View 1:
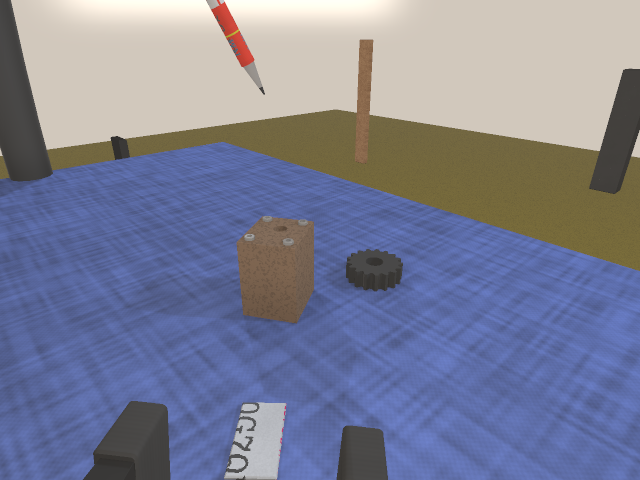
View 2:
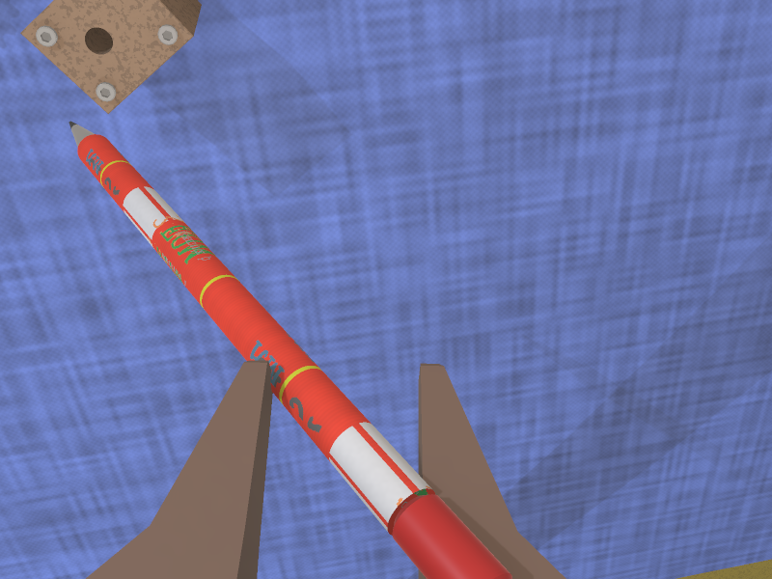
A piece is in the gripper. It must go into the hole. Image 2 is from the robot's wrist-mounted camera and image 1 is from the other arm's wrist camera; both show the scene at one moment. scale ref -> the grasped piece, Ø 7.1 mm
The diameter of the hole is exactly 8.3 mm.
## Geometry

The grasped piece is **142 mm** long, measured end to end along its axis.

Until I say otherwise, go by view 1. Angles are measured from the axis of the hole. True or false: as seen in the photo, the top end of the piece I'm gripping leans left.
True
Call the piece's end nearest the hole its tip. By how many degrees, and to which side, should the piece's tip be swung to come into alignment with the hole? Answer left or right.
25.2 degrees, left
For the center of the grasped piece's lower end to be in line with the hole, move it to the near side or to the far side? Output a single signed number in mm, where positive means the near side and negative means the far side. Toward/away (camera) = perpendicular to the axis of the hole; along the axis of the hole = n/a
-3.2
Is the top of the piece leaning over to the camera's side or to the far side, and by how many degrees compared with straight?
To the camera's side, 10.7 degrees.
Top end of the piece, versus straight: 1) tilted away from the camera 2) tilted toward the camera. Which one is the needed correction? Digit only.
1
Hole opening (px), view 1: (280, 228)
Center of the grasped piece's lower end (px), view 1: (264, 94)
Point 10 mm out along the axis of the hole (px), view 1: (279, 212)
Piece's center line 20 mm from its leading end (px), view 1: (244, 56)
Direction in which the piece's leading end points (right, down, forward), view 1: [0.40, 0.71, 0.58]
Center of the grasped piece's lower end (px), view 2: (70, 122)
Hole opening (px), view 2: (98, 41)
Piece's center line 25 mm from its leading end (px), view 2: (108, 165)
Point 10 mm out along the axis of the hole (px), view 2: (93, 49)
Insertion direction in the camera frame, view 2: [-0.16, -0.53, 0.83]
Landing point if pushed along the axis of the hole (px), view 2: (119, 40)
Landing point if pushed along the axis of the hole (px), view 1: (271, 231)
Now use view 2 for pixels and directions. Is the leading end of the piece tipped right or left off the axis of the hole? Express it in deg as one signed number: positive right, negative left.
-26.7
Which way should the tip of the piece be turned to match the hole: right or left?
Right
